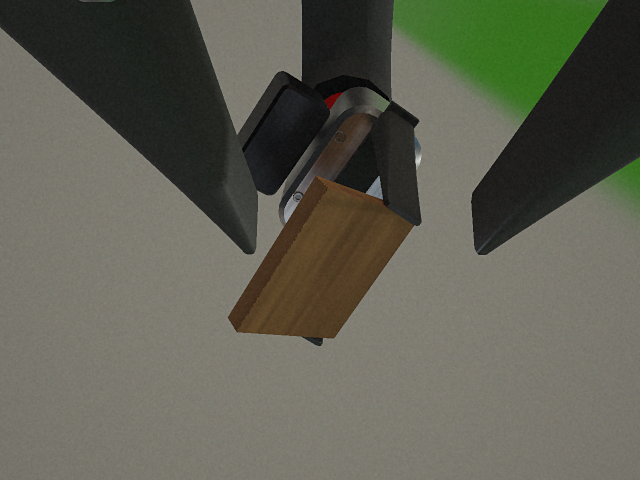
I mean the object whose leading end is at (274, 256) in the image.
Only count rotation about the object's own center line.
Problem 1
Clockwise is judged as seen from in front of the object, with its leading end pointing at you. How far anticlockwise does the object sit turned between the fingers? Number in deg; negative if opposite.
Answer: 4
